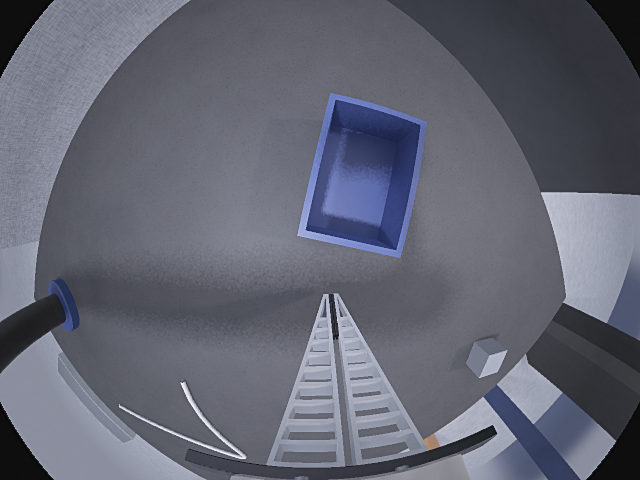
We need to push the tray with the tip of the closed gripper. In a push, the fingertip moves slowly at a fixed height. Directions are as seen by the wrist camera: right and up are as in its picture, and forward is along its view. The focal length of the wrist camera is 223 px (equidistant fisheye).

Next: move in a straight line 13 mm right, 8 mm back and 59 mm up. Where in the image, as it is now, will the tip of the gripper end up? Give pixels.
(350, 217)

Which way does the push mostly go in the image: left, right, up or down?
up

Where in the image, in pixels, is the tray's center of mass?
(358, 178)

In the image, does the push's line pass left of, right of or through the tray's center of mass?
Through it

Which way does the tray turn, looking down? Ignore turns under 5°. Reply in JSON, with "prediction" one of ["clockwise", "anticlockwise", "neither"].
{"prediction": "neither"}

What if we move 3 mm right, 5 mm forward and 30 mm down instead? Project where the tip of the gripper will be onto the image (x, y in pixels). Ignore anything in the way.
(333, 330)

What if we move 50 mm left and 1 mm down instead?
(266, 297)
